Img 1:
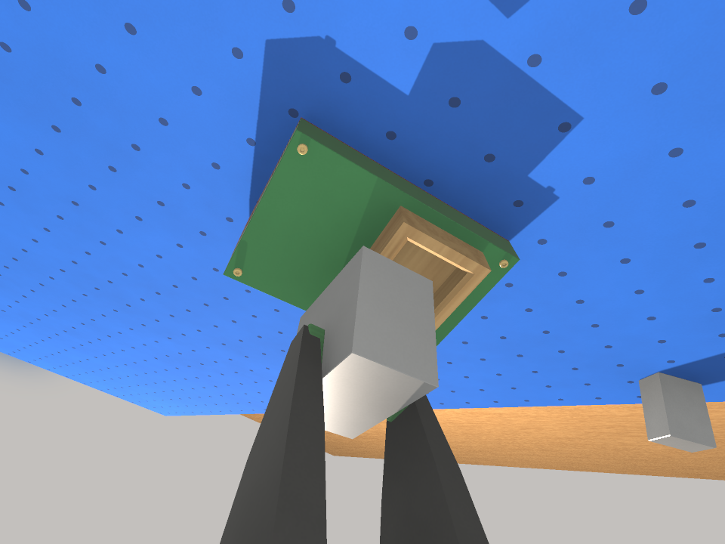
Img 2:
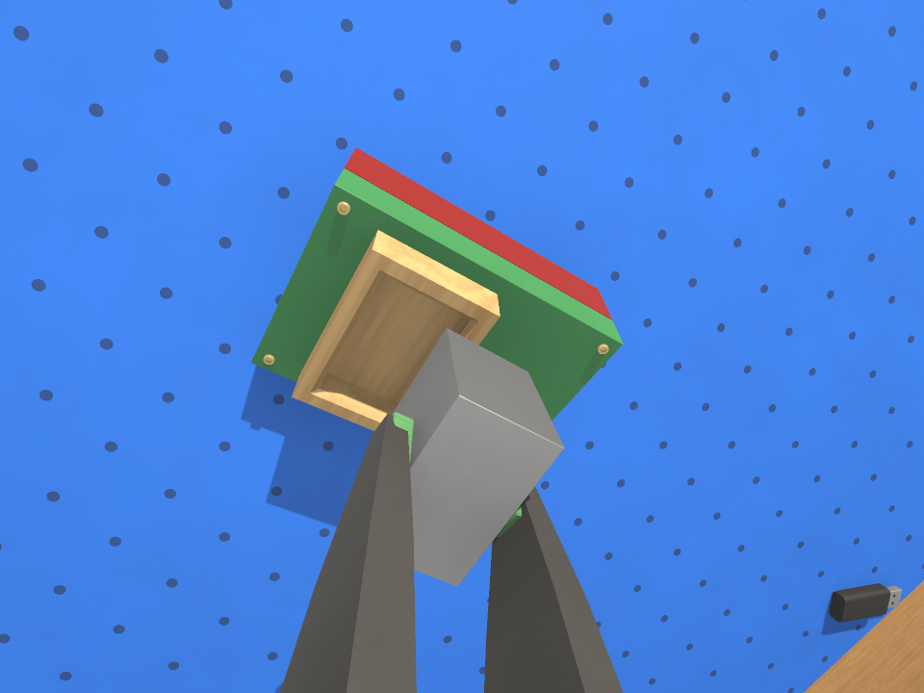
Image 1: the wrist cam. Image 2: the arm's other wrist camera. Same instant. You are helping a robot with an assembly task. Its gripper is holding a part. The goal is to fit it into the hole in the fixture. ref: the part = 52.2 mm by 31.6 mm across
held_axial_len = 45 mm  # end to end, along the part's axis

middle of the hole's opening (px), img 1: (404, 301)
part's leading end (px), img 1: (362, 300)
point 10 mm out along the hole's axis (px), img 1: (406, 315)
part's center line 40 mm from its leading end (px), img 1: (353, 388)
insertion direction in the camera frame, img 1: [-0.02, -0.57, 0.82]
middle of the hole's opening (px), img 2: (390, 358)
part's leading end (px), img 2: (446, 412)
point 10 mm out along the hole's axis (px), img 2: (387, 376)
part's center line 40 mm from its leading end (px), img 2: (456, 486)
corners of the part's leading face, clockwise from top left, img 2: (446, 327), (528, 371), (447, 486), (368, 451)
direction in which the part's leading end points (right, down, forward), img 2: [-0.10, -0.39, 0.91]
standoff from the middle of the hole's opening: 14.3 mm
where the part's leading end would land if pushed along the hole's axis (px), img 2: (447, 385)
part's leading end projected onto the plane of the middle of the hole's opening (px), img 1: (361, 280)
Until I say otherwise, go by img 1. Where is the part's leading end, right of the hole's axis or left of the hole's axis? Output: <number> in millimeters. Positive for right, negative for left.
-18.1
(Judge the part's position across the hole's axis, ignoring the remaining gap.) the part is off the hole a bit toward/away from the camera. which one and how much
toward, 14.0 mm
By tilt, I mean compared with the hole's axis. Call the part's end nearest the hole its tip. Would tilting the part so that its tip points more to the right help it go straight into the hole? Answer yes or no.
no
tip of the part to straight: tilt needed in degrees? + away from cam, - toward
+11°
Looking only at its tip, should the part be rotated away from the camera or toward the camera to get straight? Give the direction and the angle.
Away from the camera, 11°
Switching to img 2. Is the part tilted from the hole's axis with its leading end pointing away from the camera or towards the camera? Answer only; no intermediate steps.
away
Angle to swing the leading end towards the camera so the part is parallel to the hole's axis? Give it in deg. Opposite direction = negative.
12
